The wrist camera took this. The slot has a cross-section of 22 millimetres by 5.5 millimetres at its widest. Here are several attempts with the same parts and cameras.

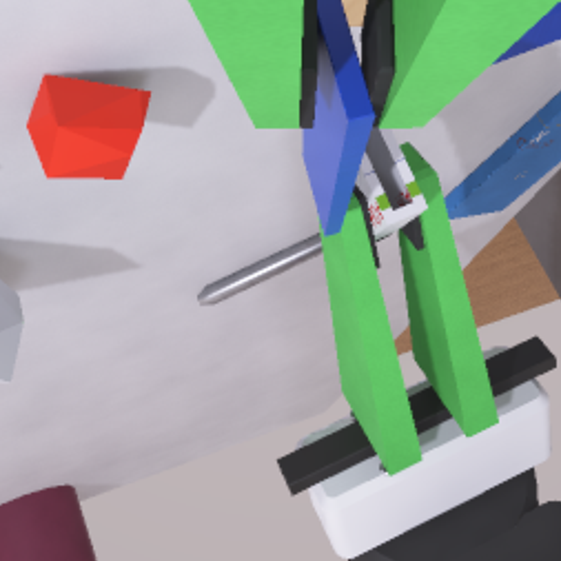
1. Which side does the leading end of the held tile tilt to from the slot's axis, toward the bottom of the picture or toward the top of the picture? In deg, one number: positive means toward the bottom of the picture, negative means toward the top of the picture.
1
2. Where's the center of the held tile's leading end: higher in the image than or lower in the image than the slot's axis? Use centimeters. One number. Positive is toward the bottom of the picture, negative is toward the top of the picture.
0.74

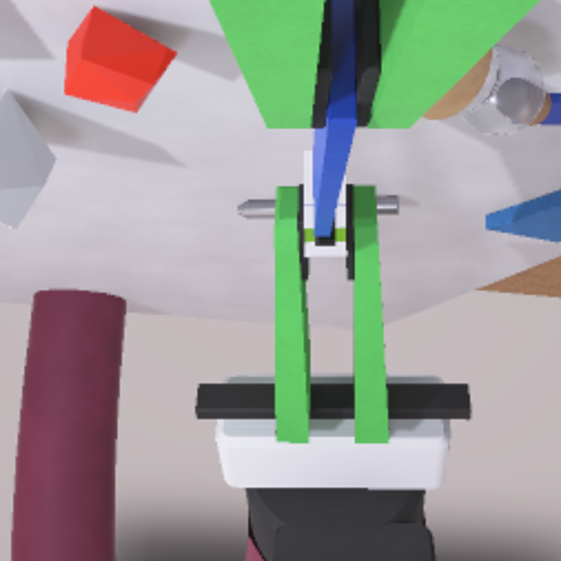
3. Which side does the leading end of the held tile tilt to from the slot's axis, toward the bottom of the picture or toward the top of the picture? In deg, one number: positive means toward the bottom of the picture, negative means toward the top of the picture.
10
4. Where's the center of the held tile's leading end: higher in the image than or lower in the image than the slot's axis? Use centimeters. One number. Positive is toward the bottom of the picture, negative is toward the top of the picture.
-0.18
